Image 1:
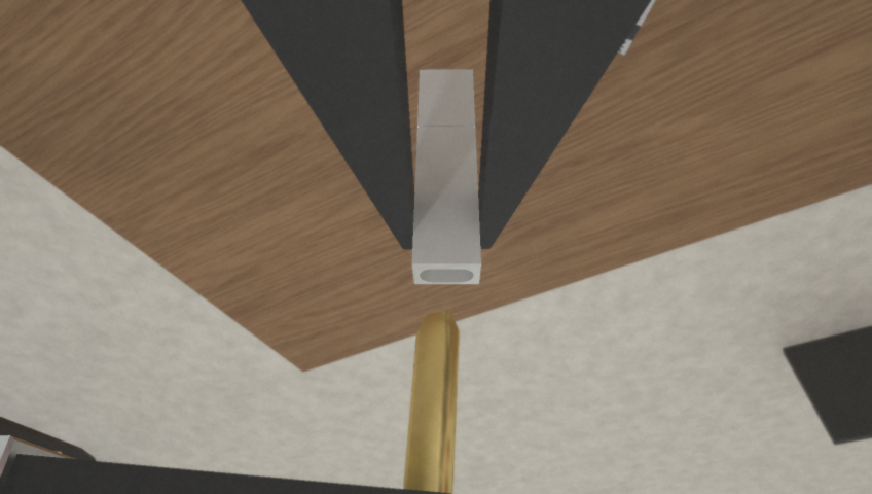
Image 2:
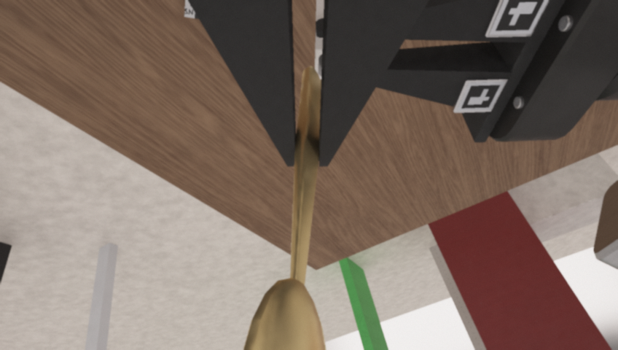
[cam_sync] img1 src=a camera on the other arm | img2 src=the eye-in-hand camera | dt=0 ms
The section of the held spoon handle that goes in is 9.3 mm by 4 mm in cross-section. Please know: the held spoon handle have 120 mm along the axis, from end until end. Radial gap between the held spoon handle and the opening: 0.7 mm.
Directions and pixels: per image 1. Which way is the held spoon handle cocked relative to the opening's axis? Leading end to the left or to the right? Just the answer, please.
right
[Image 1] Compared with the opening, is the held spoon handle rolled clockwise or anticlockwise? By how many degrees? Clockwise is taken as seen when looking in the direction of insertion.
anticlockwise, 32 degrees
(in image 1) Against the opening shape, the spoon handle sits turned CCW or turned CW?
CCW
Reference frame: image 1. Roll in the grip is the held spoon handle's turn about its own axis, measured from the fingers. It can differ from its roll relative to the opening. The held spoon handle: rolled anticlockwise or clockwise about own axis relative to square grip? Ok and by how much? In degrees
anticlockwise, 32 degrees
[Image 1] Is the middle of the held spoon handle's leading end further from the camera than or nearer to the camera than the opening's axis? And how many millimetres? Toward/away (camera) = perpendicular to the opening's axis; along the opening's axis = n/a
further, 5 mm
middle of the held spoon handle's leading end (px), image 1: (438, 314)
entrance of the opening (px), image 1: (446, 275)
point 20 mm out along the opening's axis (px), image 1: (446, 376)
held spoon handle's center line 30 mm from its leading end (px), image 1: (428, 481)
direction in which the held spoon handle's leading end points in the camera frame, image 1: [0.06, -0.86, 0.51]
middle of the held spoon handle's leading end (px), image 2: (313, 72)
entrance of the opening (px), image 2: (325, 65)
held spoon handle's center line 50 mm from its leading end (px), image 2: (305, 180)
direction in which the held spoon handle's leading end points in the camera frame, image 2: [0.05, -0.75, 0.65]
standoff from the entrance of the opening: 6 mm
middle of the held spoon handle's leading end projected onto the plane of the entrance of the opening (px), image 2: (313, 61)
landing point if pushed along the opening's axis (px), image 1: (439, 286)
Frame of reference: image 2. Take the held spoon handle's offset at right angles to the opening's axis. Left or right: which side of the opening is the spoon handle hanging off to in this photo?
left
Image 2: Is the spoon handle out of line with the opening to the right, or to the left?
left
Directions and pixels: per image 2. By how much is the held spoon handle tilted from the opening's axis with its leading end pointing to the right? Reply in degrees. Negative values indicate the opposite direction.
1
